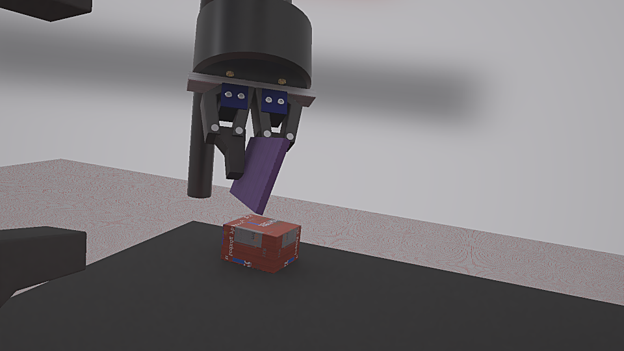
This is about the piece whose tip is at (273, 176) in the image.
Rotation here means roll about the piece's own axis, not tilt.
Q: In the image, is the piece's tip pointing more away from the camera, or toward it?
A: toward

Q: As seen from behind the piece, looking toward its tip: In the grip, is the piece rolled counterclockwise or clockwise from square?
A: counterclockwise
